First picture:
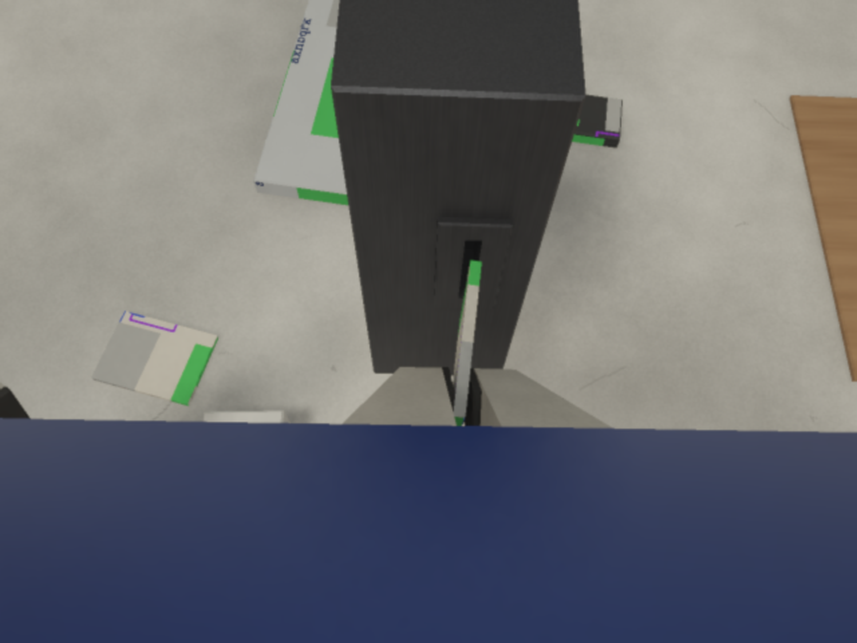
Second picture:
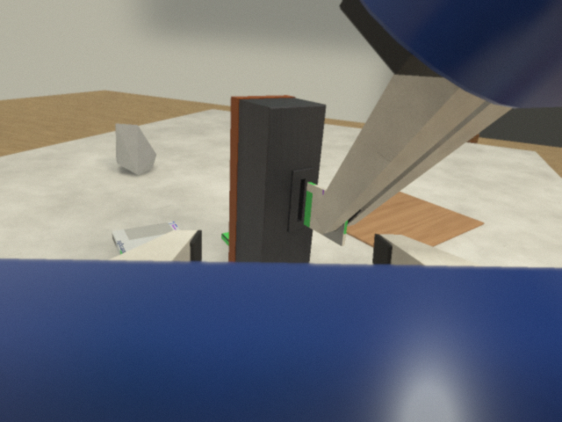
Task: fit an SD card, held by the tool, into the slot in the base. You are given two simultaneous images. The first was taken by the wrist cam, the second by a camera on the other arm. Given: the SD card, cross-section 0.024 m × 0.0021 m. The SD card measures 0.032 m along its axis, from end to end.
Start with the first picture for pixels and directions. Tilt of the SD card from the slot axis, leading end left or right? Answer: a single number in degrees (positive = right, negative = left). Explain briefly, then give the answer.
Leading end at [470, 291]
20 mm back along its center line: [460, 379]
If it were straight, that would be at [469, 382]
The difference has a component of 9.5 px left
At about 5.11 px/mm, that's 9.5 / 5.11 = 1.9 mm
Its rear end leans asin(1.9 / 20) = 5° that way, so its leading end points right
So: 5
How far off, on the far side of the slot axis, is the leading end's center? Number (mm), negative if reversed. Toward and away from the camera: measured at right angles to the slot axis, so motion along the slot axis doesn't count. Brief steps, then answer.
The first picture: leading end at [470, 291], slot at [469, 271]
The second picture: leading end at [306, 203], slot at [301, 200]
Let g be the gap along the axis, d the offset away from the first picture's camera, and s the offset to the right in the first picture
s ≈ 0.2 mm
In the first picture it looks 4.0 mm out along the axis: 0.88 g + 0.48 d = 4.0
In the second picture it looks 0.0 mm across the axis (down is positive): 0.84 d - 0.55 s = 0.0
Solving: g = 4.5 mm, d = 0.1 mm
So: 0.1
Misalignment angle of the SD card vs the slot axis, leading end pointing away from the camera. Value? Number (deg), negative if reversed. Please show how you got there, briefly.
If it were straight, the SD card would be seen about 63° from end-on
It's seen about 60° from end-on
Its rear end leans 63 - 60 = 3° towards the camera, so its leading end points away from the camera
So: 3
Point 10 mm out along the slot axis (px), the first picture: [469, 314]
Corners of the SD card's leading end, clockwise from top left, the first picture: [470, 259], [481, 261], [469, 318], [460, 317]
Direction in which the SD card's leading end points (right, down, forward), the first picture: [0.11, -0.89, 0.45]
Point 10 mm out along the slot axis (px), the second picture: [313, 206]
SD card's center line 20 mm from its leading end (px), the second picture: [330, 215]
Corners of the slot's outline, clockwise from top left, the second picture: [300, 179], [305, 178], [301, 220], [297, 222]
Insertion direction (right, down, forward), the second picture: [-0.62, -0.34, 0.71]
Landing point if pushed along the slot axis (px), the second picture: [301, 200]
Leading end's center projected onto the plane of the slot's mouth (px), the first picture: [470, 271]
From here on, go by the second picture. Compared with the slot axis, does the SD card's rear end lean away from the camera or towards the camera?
Towards
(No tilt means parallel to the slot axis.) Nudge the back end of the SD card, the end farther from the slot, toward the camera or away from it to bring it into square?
Away from it
